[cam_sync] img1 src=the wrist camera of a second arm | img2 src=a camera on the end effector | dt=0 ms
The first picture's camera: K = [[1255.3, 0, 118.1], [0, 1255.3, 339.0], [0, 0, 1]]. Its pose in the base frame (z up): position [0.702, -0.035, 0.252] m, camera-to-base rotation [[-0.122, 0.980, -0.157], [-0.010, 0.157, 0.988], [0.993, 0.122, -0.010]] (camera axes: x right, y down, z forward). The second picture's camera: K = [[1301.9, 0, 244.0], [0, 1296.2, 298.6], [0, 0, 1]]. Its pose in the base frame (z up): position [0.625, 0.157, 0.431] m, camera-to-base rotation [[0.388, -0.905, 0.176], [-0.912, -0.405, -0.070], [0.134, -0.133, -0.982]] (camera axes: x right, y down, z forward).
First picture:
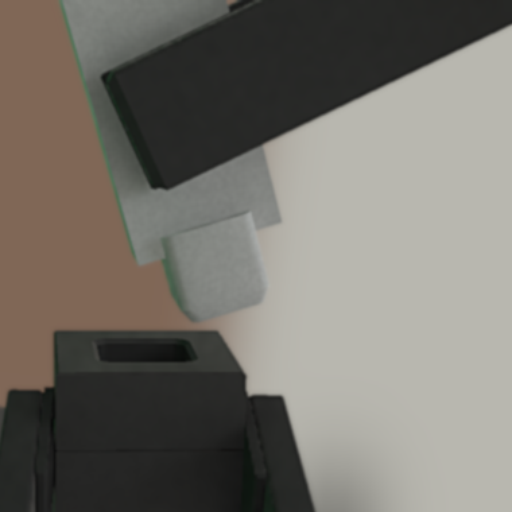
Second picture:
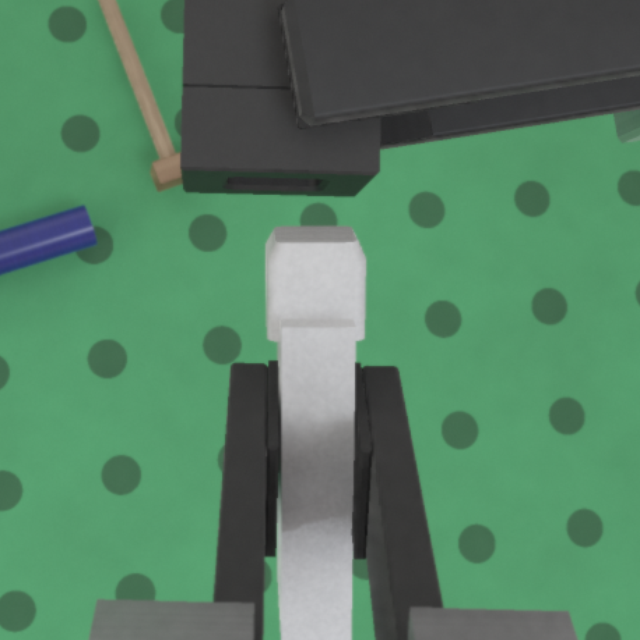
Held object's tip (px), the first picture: [222, 304]
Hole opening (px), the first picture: [143, 349]
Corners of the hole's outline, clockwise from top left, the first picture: [96, 339], [184, 339], [194, 361], [100, 361]
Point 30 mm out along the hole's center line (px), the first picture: [148, 143]
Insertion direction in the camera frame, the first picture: [-0.01, 0.97, 0.23]
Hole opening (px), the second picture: [274, 184]
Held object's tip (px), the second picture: [314, 234]
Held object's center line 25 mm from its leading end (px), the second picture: [313, 411]
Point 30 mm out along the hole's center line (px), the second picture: [270, 396]
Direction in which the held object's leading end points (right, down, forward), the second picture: [-0.01, -0.97, -0.26]
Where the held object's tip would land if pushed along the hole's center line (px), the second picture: [315, 175]
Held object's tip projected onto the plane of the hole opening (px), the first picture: [221, 357]
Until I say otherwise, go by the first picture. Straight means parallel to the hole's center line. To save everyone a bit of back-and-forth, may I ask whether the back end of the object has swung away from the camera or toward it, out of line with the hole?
Toward
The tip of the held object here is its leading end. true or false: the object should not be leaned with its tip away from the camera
true
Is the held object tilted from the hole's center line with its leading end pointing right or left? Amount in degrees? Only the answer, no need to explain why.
Right, 17°
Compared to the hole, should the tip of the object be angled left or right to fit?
Left.
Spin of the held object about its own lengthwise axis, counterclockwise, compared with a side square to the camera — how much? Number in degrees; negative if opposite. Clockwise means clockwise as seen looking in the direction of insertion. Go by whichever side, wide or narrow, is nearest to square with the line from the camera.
+6
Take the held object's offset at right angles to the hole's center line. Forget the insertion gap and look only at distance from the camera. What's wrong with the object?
Too close to the camera.
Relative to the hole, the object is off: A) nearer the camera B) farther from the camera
A
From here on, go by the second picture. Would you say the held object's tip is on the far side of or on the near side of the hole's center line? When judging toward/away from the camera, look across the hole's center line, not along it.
Near side
